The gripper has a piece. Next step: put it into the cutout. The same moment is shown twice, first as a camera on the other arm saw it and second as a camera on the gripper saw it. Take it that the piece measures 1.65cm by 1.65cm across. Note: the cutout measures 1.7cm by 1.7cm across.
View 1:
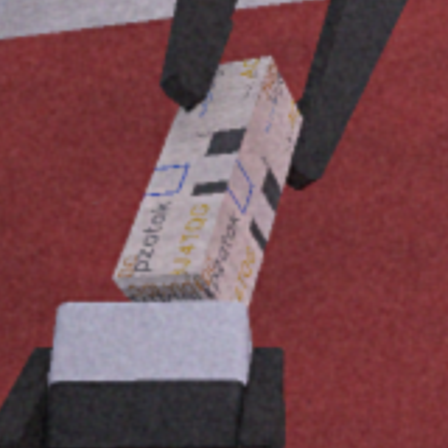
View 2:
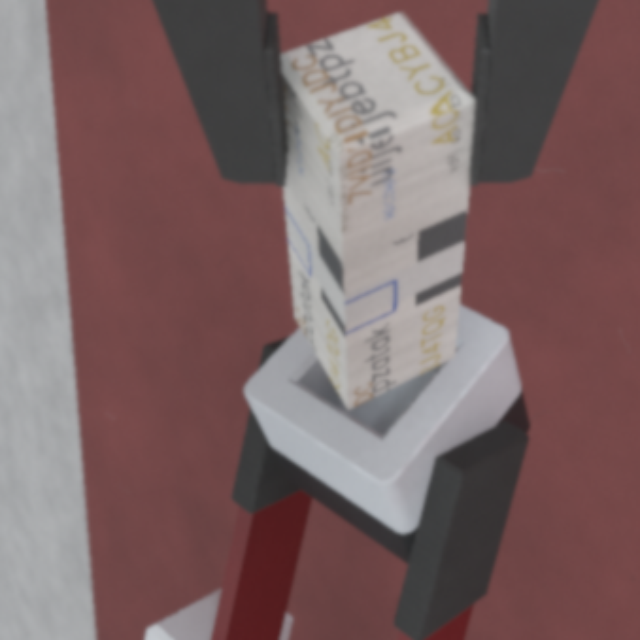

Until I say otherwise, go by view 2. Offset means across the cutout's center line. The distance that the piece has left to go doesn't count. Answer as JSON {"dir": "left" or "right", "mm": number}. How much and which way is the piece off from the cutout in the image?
{"dir": "right", "mm": 0.7}
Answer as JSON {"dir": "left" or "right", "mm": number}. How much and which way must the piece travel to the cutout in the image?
{"dir": "left", "mm": 0.7}
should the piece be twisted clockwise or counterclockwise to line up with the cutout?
counterclockwise
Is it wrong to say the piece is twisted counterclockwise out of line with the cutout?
Yes
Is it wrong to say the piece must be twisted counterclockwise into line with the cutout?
No
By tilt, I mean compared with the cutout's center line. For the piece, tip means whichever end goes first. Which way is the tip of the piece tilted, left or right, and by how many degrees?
Left, 11 degrees
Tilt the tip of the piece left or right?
Right
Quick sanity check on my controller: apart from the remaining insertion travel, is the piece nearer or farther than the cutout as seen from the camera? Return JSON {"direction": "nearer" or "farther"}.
{"direction": "nearer"}
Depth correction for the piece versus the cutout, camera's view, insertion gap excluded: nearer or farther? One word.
farther
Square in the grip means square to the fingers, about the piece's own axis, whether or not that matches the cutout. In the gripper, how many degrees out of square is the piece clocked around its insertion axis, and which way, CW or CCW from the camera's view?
28° CCW
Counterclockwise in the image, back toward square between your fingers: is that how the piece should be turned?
No
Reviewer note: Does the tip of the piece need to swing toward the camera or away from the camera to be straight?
The tip needs to swing 8° toward the camera.
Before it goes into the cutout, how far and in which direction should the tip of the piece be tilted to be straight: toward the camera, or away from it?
8° toward the camera
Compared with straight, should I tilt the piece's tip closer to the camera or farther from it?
Closer to the camera.
